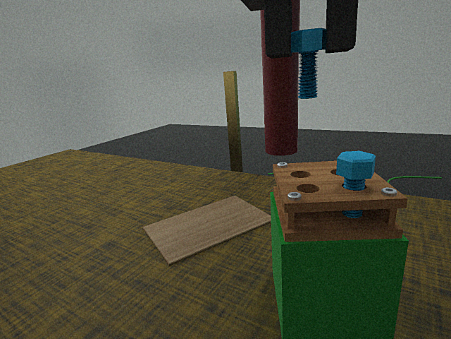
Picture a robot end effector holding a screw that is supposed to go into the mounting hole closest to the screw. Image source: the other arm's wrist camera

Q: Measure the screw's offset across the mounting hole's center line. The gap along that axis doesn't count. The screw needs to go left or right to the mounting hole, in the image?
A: Left
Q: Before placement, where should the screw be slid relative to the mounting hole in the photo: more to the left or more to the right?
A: It should be slid more to the left.
